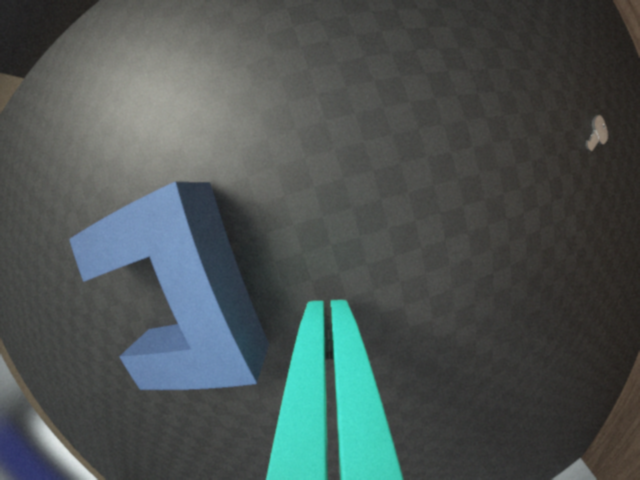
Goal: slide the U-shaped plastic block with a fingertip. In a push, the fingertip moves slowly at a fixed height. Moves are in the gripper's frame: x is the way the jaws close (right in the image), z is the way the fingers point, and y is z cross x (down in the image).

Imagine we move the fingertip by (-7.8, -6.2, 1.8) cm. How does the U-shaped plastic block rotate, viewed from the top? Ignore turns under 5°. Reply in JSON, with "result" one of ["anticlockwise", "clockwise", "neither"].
{"result": "anticlockwise"}
